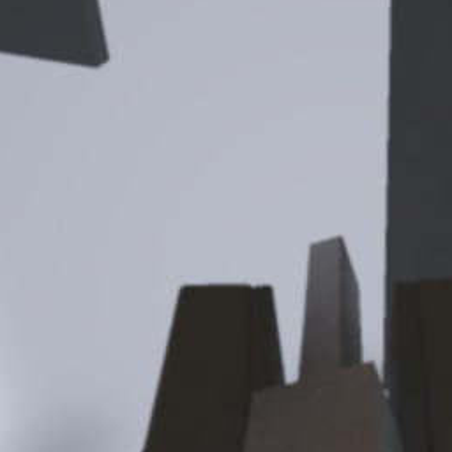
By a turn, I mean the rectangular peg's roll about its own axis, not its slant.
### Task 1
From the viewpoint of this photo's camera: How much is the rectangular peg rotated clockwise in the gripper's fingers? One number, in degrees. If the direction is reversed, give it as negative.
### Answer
-16.4

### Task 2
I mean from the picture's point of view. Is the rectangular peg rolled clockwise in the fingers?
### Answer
no
